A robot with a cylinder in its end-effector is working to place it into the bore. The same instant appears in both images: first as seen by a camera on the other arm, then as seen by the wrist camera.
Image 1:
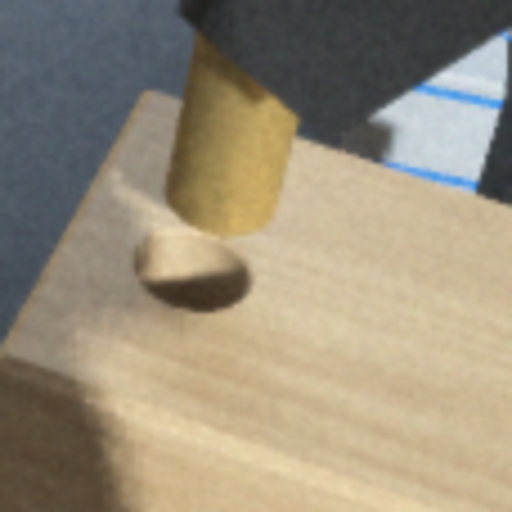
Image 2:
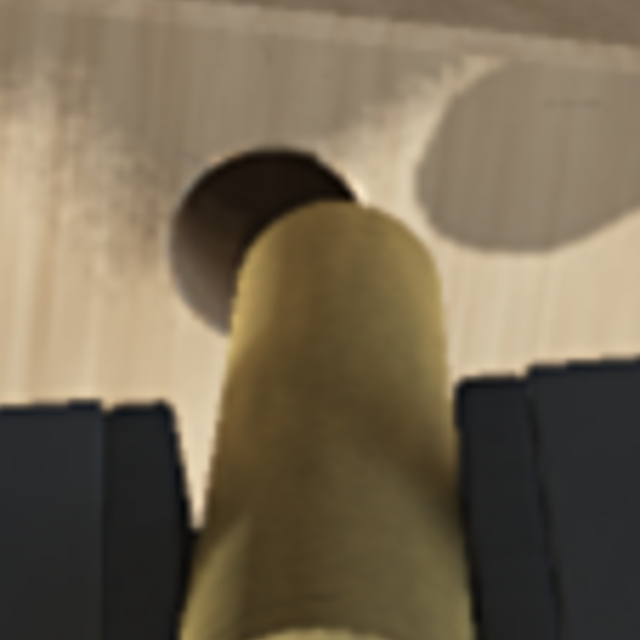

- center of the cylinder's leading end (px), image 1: [218, 206]
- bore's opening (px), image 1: [192, 269]
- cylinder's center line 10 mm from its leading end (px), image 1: [238, 118]
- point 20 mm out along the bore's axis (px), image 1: [233, 86]
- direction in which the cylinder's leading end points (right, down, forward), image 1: [-0.06, 0.76, 0.65]
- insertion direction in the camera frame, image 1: [-0.07, 0.78, 0.62]
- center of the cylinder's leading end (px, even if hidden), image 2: [340, 292]
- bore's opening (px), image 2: [271, 246]
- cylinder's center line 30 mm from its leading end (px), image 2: [330, 544]
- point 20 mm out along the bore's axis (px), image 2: [271, 383]
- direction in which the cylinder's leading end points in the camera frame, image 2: [0.06, -0.34, 0.94]
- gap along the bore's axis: 4.8 mm
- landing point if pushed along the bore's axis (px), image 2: [337, 262]
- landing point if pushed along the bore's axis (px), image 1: [208, 248]
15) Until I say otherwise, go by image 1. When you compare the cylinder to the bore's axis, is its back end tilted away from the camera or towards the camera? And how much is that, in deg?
towards, 2 degrees
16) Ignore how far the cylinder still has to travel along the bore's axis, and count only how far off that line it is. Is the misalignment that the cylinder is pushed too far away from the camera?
Yes
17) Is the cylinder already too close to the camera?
No
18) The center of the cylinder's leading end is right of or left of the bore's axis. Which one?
right
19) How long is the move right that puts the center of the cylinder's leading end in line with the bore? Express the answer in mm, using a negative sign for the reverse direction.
-1.0
